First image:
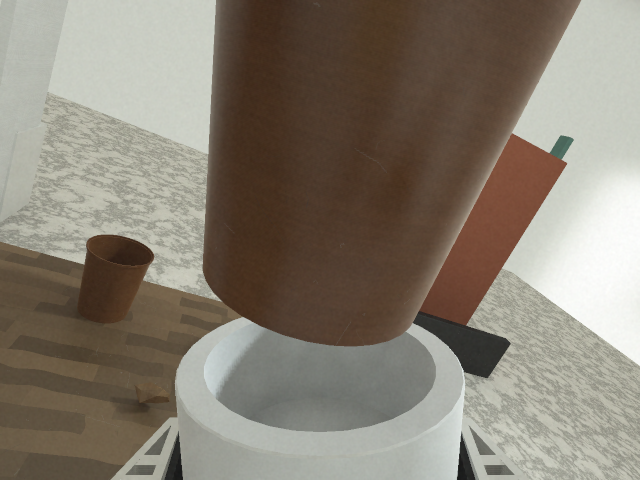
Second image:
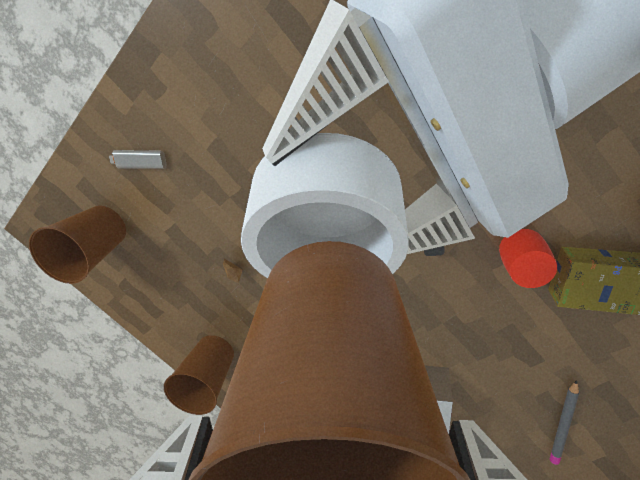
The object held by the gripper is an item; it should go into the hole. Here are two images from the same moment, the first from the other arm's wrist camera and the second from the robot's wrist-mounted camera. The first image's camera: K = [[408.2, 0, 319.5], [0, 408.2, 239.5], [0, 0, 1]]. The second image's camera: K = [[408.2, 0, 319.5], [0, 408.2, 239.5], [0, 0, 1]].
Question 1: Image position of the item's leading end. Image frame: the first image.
(312, 276)
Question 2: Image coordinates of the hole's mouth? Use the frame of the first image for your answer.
(320, 356)
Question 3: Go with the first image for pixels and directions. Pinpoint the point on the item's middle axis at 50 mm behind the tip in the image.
(373, 52)
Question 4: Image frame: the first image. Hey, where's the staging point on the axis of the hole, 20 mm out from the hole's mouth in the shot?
(320, 281)
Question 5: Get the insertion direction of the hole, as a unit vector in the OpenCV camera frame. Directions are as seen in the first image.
[0.00, 0.98, 0.22]
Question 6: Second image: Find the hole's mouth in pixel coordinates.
(324, 250)
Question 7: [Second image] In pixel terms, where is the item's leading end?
(330, 295)
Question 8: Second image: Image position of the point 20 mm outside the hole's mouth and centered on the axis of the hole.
(322, 290)
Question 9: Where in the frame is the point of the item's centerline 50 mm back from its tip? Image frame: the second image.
(330, 411)
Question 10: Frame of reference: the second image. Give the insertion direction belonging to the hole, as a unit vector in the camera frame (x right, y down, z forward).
[0.04, -0.77, 0.63]
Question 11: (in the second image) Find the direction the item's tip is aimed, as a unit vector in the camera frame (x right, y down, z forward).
[0.03, -0.55, 0.83]
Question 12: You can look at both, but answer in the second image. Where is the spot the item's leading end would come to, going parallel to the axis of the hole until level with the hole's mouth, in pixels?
(331, 250)
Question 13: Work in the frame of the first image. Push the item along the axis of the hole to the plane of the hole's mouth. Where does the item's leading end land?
(312, 361)
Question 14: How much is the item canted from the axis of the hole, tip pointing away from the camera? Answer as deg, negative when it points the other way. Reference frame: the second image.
17
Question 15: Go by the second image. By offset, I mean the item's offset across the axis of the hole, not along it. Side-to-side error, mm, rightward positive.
3.1 mm
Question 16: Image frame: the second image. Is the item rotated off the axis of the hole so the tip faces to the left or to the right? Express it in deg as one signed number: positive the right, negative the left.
0
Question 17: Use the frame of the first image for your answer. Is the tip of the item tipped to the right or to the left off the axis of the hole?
left
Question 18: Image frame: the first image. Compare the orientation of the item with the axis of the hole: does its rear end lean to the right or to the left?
right
